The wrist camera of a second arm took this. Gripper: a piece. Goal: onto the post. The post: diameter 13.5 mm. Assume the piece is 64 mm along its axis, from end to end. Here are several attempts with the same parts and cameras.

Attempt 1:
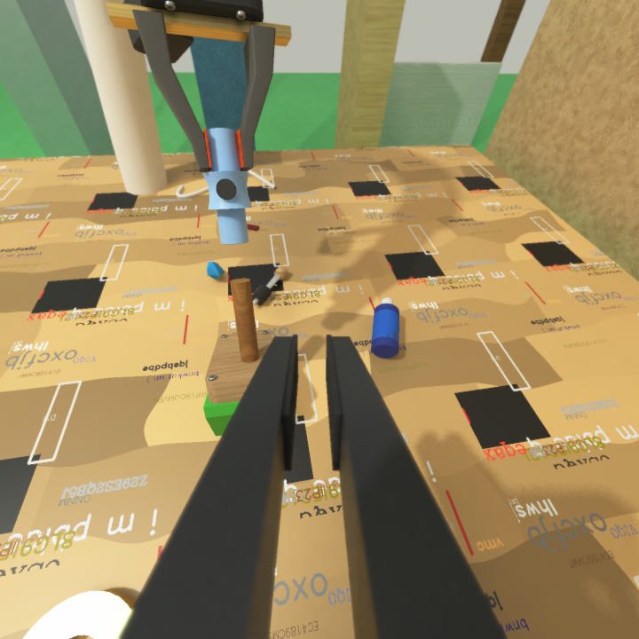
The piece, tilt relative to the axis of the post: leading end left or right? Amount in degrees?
0 degrees

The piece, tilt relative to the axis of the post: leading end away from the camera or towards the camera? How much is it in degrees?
0 degrees

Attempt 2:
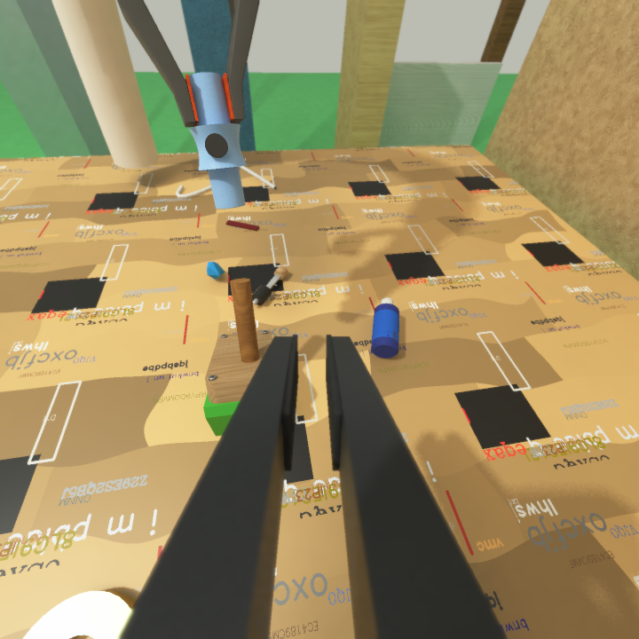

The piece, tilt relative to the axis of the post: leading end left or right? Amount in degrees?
4 degrees right

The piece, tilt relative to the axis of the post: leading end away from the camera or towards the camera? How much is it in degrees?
6 degrees away

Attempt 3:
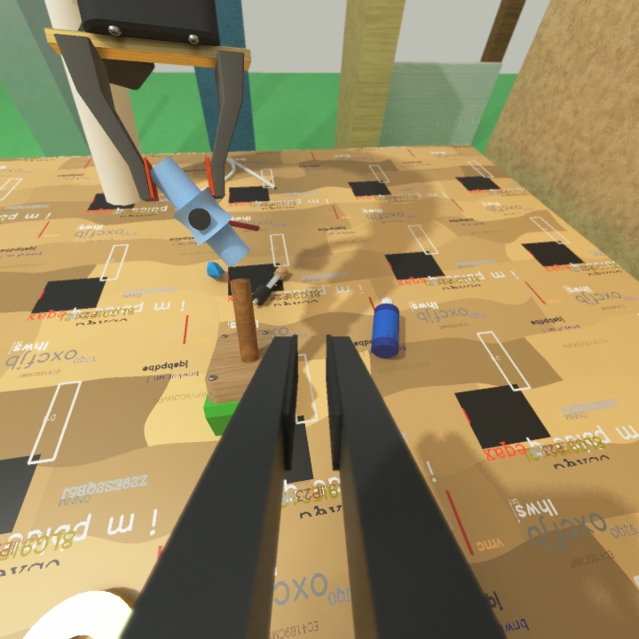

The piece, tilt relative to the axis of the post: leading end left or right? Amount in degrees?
34 degrees right

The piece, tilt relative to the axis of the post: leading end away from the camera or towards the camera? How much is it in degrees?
4 degrees away

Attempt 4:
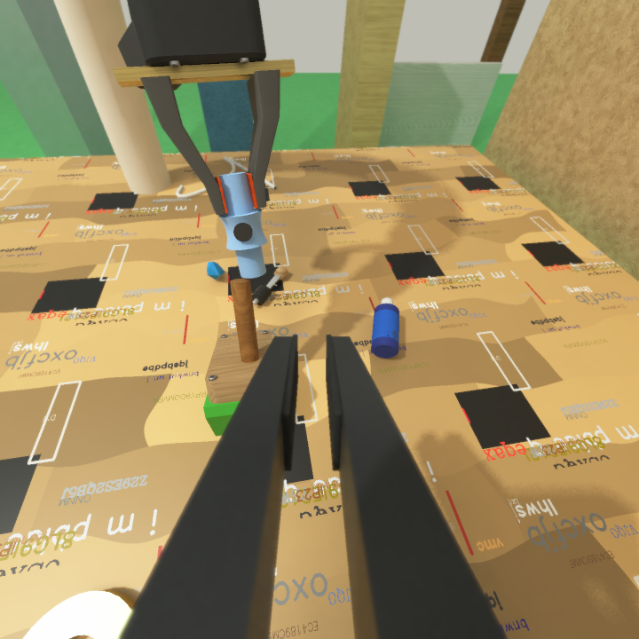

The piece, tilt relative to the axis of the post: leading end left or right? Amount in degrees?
5 degrees right

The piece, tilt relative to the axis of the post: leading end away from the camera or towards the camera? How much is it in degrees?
7 degrees away

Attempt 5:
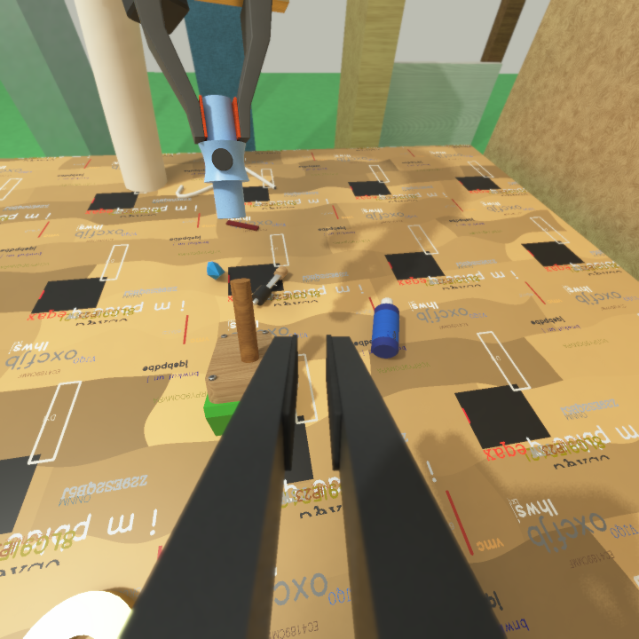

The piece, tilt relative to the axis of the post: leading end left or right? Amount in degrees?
0 degrees

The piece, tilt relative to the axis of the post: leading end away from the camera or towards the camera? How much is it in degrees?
0 degrees

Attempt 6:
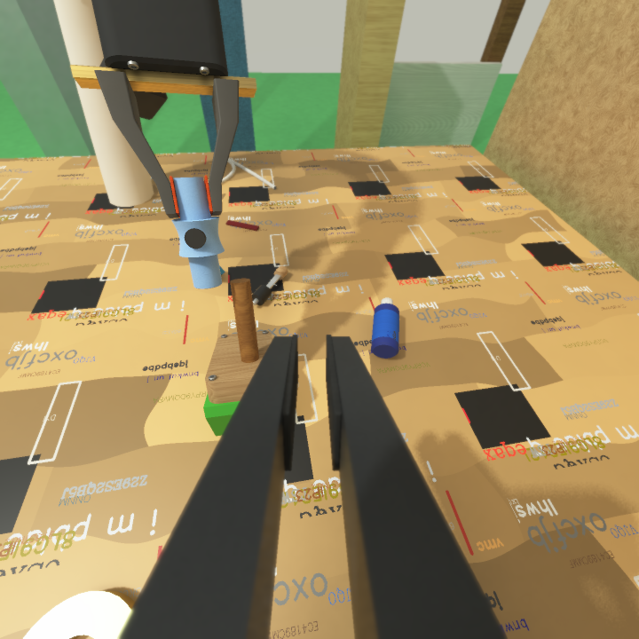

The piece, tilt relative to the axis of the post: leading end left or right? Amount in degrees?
1 degree right

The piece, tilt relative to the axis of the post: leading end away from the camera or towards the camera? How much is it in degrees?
3 degrees away

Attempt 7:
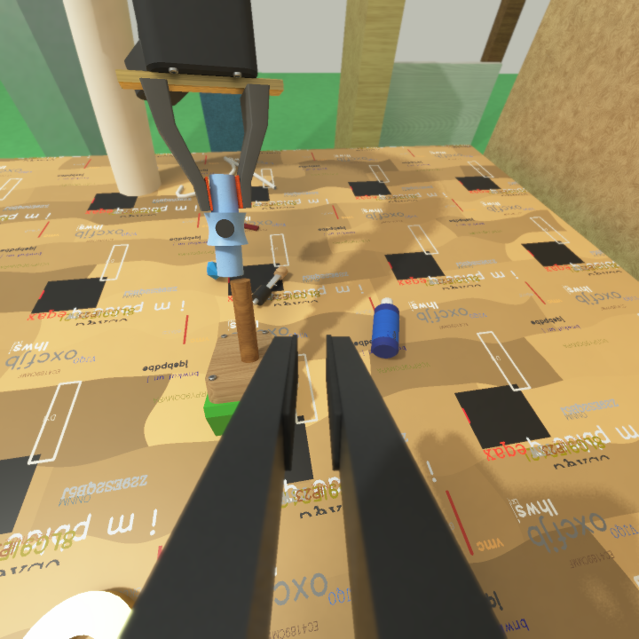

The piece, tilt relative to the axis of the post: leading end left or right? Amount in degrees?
3 degrees left

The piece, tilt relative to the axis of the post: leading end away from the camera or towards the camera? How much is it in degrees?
2 degrees towards

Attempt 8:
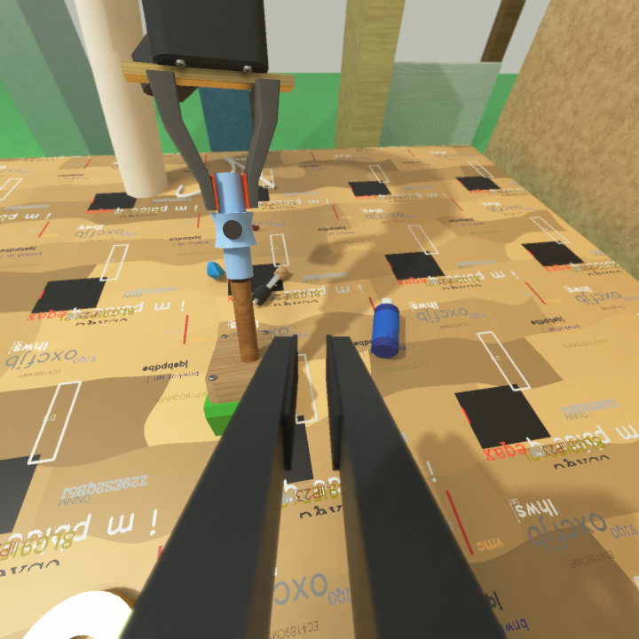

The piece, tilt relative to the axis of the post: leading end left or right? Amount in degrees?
0 degrees

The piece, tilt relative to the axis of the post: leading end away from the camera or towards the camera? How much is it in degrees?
0 degrees
